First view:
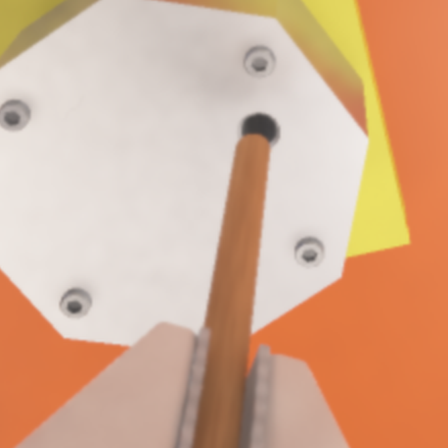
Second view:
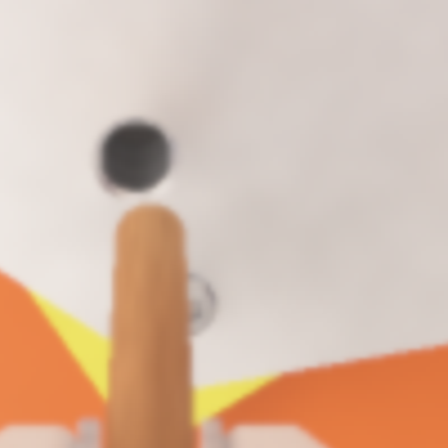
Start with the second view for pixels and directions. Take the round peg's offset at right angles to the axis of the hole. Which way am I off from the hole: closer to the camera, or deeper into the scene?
Deeper into the scene.

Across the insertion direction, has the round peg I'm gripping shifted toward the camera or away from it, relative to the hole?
It has shifted away from the camera.

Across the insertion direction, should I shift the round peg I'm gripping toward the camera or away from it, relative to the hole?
I should shift it toward the camera.

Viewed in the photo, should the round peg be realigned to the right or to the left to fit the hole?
Left
